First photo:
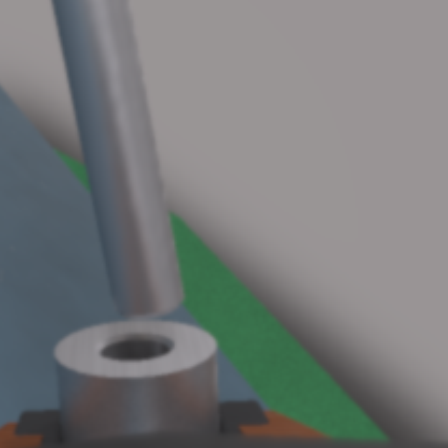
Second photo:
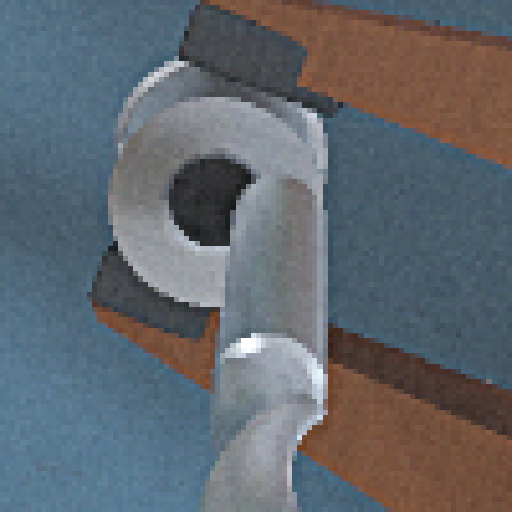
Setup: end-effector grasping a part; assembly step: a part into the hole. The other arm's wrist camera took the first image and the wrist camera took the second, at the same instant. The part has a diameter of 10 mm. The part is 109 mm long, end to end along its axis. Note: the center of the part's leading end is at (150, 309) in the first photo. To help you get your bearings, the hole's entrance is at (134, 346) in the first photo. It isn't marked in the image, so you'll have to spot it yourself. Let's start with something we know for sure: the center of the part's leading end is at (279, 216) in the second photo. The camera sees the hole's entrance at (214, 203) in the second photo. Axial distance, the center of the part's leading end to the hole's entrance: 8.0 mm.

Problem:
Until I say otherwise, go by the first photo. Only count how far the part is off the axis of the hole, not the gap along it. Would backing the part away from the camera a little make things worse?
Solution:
No
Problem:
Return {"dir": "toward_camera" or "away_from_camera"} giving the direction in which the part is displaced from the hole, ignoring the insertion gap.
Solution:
{"dir": "toward_camera"}
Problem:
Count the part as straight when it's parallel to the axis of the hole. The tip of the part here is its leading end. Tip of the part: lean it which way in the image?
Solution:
Left
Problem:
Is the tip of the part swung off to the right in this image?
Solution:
Yes.
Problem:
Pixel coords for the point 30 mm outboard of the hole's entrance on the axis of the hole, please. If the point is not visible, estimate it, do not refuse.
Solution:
(122, 151)
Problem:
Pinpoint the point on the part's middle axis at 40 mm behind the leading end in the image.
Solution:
(95, 27)
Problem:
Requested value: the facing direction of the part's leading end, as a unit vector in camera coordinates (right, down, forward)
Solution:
[0.21, 0.95, 0.23]
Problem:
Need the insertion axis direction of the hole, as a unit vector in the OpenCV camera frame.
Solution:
[0.08, 0.97, 0.23]
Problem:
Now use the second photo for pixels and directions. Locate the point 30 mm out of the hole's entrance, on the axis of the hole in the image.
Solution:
(211, 261)
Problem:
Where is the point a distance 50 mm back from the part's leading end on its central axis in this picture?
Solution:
(268, 396)
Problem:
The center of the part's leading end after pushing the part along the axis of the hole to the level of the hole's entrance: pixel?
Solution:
(278, 202)
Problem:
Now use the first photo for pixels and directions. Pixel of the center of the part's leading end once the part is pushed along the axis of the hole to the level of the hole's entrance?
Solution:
(153, 361)
